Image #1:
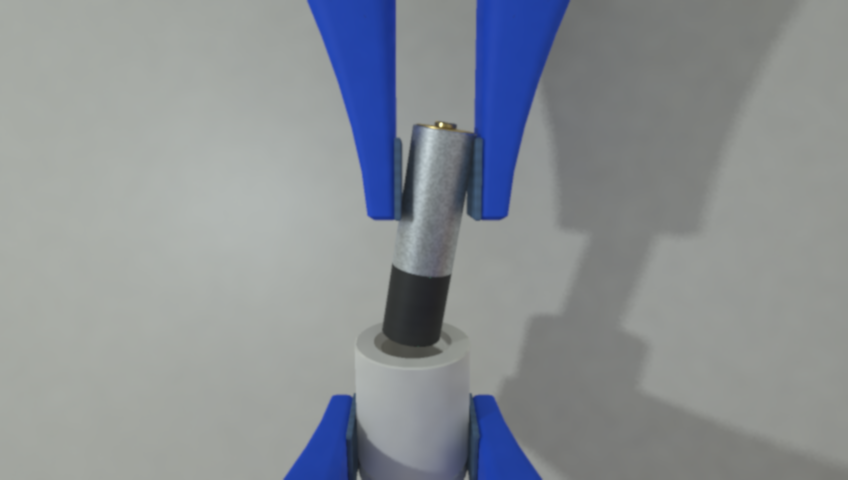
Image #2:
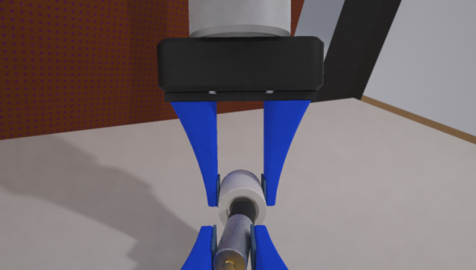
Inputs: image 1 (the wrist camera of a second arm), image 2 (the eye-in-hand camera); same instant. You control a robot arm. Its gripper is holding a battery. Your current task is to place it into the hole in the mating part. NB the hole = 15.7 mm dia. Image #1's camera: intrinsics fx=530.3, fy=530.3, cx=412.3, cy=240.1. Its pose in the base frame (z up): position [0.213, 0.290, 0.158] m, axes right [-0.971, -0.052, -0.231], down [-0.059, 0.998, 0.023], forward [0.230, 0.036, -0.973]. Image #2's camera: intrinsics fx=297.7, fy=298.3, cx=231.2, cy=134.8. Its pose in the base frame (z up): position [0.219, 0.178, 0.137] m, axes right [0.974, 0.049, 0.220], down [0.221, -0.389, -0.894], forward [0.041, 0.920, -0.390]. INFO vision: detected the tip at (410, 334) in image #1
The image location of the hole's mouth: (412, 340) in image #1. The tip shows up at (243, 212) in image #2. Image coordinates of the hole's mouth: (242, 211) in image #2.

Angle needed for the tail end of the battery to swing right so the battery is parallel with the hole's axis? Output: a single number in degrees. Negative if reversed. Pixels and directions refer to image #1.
-9

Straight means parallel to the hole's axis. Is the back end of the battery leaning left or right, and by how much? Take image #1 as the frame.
Right, 9°

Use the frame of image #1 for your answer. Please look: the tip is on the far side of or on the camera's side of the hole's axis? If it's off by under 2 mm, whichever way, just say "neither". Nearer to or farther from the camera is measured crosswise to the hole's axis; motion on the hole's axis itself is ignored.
neither

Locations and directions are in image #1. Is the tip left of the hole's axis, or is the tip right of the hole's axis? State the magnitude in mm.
Left, 0.5 mm
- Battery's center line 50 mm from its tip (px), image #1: (445, 128)
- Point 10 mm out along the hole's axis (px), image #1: (412, 302)
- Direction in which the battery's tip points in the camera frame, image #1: [-0.15, 0.96, 0.25]
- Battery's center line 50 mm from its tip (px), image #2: (229, 265)
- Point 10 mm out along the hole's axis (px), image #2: (243, 219)
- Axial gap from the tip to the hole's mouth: 1.6 mm
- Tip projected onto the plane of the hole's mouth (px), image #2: (243, 211)
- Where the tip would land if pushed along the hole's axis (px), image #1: (410, 340)

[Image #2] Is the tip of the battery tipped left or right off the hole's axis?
Right

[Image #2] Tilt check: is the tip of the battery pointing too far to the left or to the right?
right
